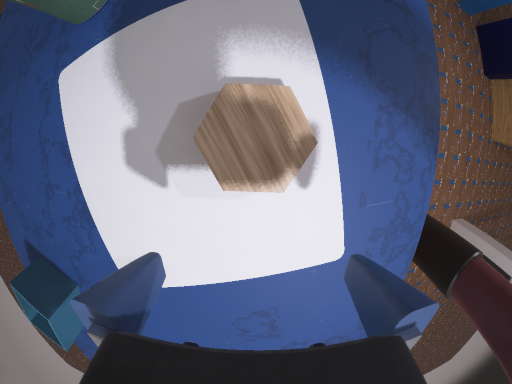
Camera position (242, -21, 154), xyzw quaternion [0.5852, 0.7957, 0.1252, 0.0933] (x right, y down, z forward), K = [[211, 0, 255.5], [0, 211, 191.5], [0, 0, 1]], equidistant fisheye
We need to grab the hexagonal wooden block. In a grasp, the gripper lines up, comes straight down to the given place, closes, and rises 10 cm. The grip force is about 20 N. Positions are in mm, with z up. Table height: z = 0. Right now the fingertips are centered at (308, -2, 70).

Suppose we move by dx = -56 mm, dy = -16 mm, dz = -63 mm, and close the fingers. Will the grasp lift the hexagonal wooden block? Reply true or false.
true

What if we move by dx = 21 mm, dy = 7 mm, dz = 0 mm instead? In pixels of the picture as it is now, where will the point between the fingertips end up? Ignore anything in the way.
(256, 300)

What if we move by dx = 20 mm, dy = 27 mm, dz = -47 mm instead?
(281, 260)
